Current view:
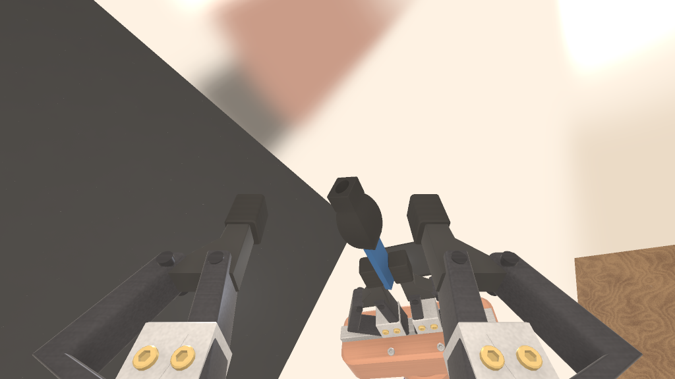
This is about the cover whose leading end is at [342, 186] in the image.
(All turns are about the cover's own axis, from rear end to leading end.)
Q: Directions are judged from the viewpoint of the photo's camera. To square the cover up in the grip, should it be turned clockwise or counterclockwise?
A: counterclockwise

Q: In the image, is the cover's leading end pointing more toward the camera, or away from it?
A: toward

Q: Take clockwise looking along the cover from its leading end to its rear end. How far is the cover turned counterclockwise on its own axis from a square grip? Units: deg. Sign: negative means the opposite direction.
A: -19

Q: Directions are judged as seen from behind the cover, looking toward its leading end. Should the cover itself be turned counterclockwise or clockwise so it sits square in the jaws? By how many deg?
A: 19° clockwise
